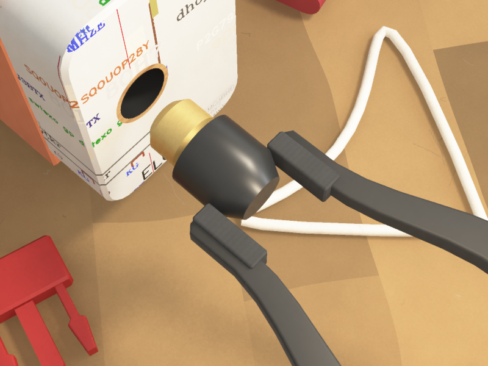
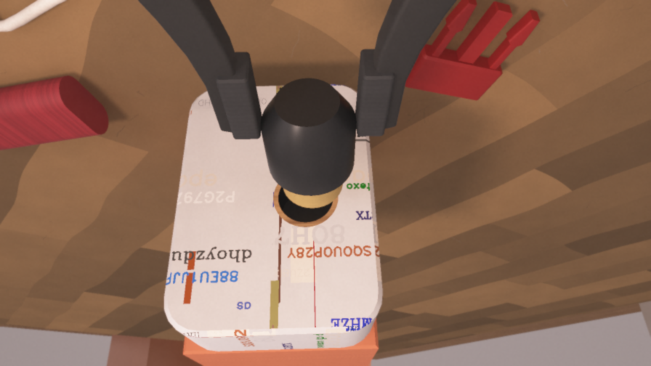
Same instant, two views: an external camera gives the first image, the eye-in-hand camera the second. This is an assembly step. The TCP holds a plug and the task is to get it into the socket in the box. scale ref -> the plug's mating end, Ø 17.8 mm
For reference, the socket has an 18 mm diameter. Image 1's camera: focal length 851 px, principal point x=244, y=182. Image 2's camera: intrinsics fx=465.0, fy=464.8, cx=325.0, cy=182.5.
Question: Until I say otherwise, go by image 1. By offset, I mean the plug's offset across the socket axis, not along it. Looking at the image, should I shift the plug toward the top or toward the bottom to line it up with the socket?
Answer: Shift it toward the top of the image.
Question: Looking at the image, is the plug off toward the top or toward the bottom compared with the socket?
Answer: It's off toward the bottom of the image.
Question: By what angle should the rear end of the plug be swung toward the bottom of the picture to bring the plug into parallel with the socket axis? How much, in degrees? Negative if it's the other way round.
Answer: -1
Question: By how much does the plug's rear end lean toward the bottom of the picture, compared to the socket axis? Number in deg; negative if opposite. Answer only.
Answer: 1
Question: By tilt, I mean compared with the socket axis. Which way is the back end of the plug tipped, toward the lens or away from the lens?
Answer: Away from the lens
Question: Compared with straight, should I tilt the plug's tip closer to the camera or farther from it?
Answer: Farther from the camera.
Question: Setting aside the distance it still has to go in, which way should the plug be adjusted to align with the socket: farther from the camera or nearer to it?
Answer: Farther
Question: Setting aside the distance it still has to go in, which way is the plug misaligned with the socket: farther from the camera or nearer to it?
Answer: Nearer
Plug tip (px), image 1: x=164, y=118
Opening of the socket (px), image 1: x=142, y=93
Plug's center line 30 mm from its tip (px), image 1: x=243, y=183
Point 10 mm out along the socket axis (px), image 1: x=166, y=112
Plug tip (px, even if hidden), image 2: x=313, y=186
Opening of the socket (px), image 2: x=305, y=197
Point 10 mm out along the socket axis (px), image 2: x=304, y=182
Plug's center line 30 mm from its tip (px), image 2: x=308, y=120
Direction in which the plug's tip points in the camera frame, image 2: [0.02, 0.55, 0.84]
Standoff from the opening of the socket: 12 mm
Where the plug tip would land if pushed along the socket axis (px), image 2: x=314, y=204
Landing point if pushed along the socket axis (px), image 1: x=135, y=94
